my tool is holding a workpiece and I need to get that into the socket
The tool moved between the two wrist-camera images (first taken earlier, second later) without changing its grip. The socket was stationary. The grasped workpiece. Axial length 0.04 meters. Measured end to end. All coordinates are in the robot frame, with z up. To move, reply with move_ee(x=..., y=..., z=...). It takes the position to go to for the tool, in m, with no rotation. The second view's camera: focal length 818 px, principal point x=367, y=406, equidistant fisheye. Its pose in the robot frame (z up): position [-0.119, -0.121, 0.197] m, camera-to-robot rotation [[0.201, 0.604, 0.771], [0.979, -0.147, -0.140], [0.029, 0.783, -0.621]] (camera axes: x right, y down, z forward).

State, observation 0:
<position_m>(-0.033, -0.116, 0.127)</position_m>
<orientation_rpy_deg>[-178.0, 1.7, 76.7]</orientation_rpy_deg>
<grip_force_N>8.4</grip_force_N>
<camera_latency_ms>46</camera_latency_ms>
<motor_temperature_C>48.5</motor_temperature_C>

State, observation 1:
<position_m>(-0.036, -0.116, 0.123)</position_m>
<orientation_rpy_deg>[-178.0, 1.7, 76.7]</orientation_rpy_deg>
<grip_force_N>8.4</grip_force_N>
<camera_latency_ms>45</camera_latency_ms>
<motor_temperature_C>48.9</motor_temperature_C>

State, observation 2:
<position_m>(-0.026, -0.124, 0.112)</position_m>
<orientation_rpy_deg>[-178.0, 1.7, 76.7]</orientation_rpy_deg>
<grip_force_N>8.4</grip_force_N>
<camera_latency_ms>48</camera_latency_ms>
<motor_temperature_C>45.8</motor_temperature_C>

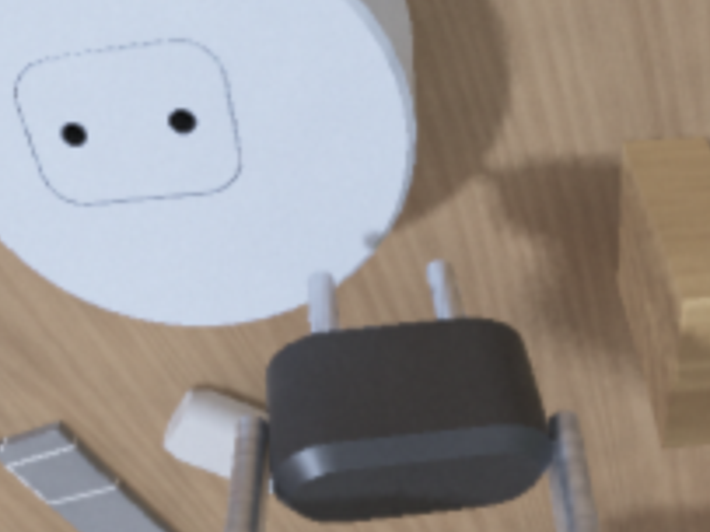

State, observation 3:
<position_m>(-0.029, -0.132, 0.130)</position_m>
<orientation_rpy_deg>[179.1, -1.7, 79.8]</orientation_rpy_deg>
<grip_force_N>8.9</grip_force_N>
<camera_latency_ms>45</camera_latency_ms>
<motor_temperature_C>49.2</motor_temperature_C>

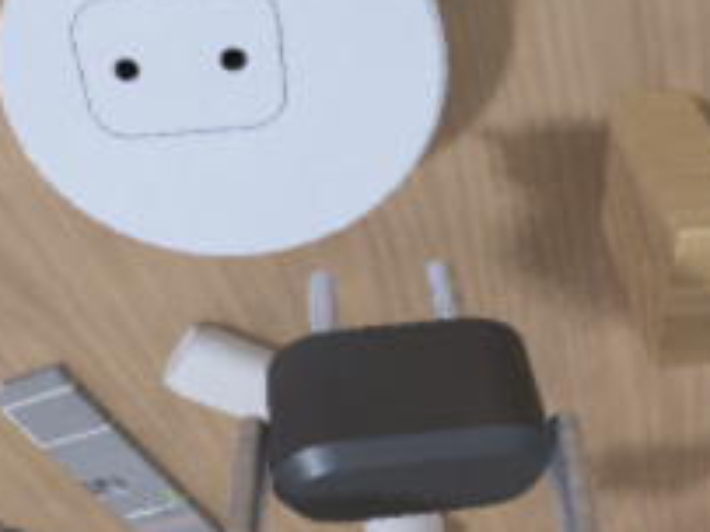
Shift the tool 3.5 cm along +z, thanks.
move_ee(x=-0.029, y=-0.132, z=0.165)

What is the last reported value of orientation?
[179.1, -1.7, 79.8]
